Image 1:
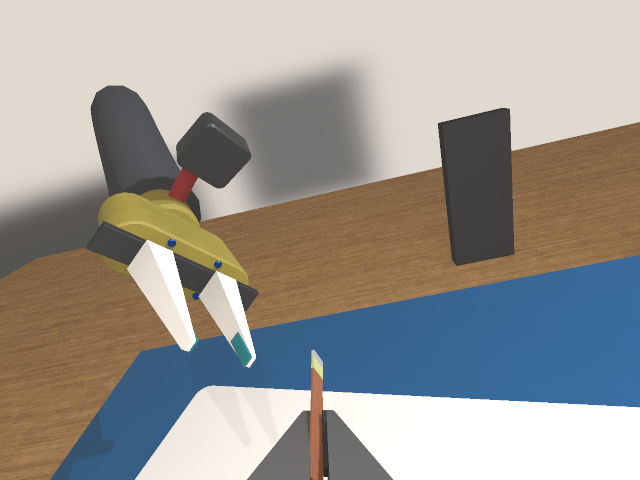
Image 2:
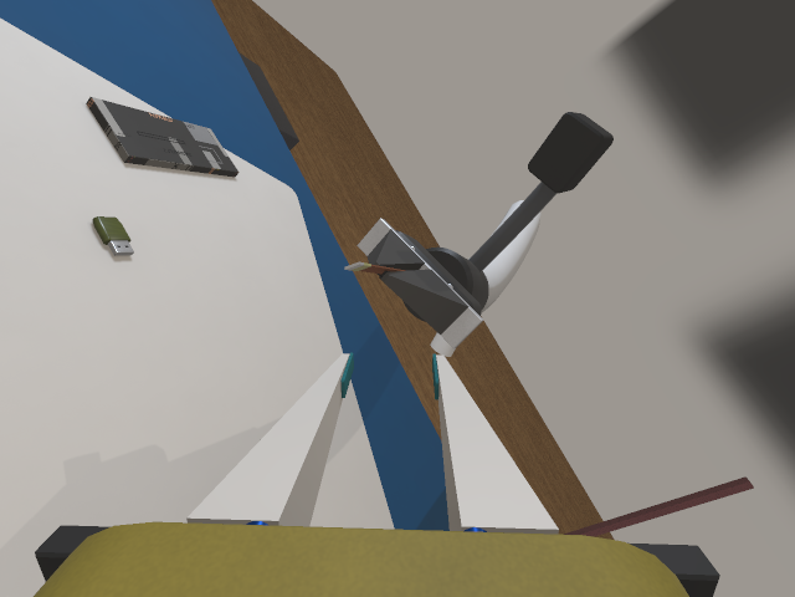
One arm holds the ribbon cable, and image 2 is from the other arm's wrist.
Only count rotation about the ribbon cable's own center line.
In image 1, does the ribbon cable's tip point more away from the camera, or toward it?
Away
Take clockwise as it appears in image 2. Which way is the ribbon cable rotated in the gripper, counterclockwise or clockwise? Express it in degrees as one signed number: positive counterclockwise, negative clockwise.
-30
